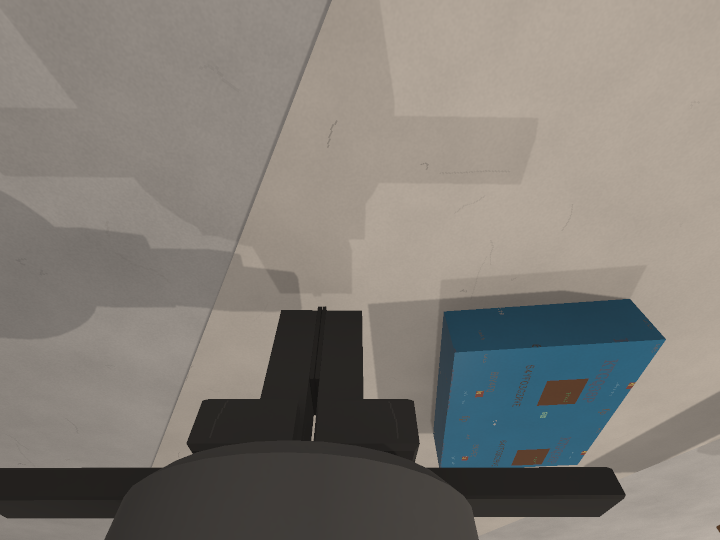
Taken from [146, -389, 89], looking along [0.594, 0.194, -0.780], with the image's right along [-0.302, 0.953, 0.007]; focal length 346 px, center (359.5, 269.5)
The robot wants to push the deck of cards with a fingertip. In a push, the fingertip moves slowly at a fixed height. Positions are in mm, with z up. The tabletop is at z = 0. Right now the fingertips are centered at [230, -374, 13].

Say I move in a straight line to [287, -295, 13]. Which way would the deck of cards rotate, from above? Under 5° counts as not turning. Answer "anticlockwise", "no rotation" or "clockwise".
anticlockwise

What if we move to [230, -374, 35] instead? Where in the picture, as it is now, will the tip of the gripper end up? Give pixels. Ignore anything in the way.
[317, 387]
